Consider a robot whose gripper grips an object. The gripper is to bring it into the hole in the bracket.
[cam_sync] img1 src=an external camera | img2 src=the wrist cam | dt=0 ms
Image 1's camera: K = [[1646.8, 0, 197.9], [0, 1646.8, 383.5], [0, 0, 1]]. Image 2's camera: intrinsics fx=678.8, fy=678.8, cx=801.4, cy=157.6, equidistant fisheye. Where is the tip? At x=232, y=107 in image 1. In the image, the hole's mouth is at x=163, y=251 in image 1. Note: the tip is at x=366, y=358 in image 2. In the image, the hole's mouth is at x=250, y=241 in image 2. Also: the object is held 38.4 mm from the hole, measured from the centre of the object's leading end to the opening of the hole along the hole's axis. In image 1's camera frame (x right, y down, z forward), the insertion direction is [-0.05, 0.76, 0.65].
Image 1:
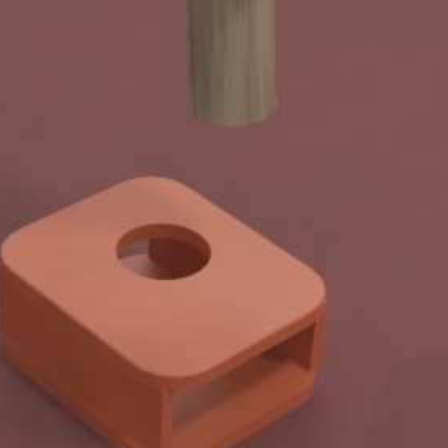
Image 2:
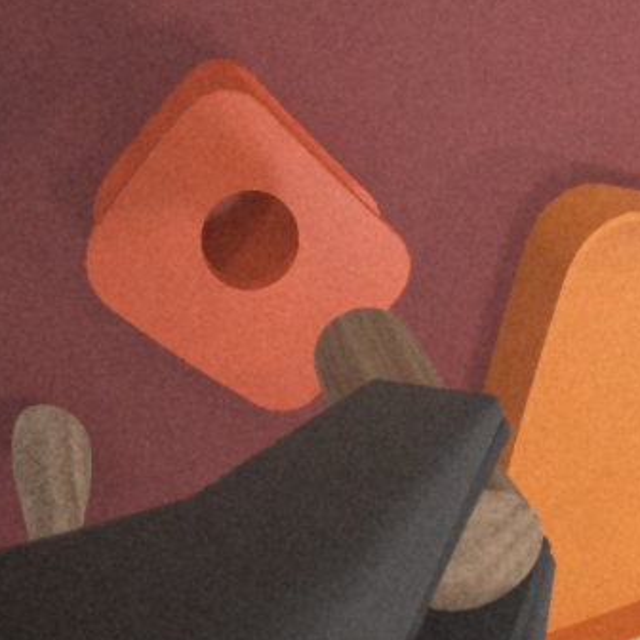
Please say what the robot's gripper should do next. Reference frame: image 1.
Tilt the object's tail end 4.8° to the right and 6.2° toward the viewer, pivoting on its tip. Move the object 12.6 mm to the left and 3.1 mm away from the viewer. Then guide it straight in.
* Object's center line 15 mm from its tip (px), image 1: x=230, y=36
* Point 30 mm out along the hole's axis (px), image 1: x=168, y=131
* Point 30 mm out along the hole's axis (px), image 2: x=276, y=326
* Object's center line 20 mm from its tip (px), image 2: x=401, y=430
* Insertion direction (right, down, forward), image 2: [-0.75, -0.33, 0.57]
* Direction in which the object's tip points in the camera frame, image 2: [-0.72, -0.23, 0.65]
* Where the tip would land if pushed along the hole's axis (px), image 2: x=311, y=248
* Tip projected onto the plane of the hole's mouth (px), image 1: x=221, y=263
